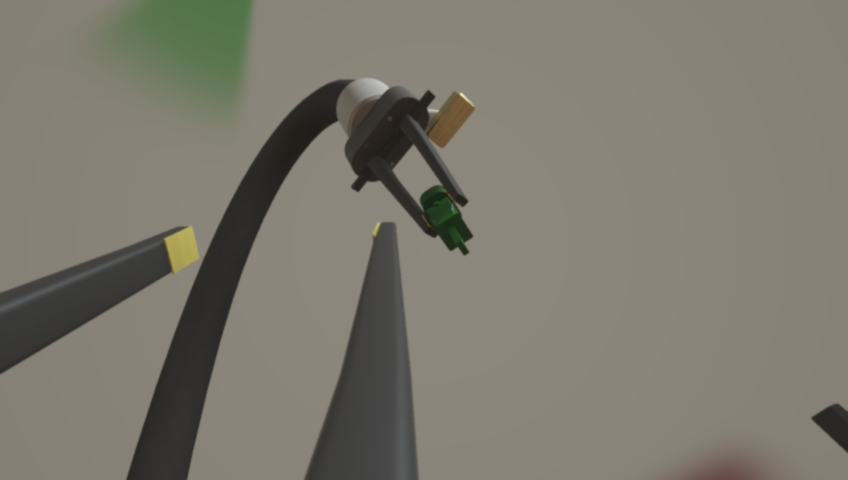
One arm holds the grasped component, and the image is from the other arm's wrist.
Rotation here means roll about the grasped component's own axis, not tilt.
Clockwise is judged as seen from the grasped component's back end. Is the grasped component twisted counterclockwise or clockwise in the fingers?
Counterclockwise
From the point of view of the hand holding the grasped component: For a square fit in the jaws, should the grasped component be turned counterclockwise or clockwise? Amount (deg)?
Clockwise, 16.7 deg
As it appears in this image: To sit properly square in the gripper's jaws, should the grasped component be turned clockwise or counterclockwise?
Counterclockwise
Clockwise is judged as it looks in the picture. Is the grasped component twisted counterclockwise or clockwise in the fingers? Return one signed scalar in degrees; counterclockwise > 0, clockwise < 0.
-16.7
